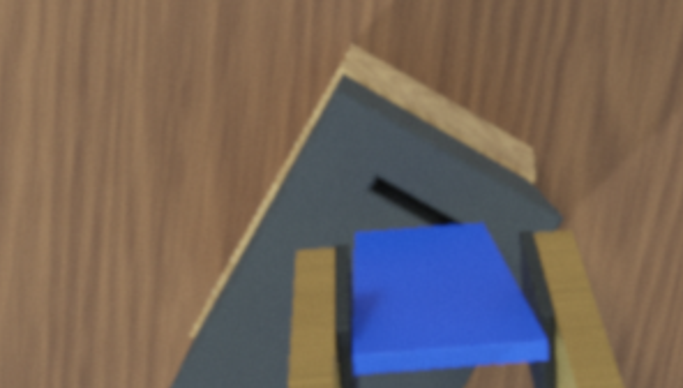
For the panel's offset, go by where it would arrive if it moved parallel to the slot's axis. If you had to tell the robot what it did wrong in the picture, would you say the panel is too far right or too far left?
I'd say it's too far left.

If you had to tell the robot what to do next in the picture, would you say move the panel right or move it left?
I'd say move it right.

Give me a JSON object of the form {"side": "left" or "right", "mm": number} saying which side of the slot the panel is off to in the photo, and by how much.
{"side": "left", "mm": 2}

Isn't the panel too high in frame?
No

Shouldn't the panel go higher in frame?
Yes

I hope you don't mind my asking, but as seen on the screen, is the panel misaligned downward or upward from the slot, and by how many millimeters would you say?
Downward, 2 mm

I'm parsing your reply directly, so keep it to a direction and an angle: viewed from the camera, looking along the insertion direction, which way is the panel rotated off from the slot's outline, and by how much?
counterclockwise 34°
